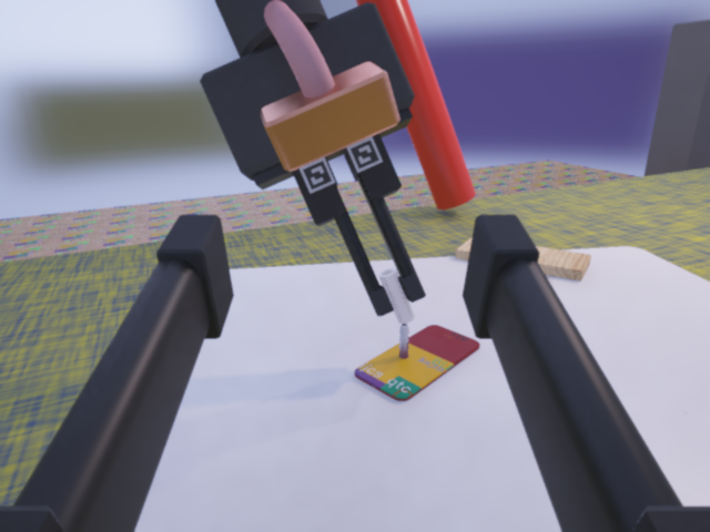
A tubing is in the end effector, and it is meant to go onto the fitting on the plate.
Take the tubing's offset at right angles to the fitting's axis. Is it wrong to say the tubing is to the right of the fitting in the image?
No
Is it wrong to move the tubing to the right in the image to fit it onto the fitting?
Yes
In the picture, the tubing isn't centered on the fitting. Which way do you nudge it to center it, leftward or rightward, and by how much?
Leftward, 1 mm
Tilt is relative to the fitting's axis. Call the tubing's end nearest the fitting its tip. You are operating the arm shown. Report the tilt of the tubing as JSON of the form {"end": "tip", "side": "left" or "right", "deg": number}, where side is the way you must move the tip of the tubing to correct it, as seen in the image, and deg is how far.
{"end": "tip", "side": "left", "deg": 20.4}
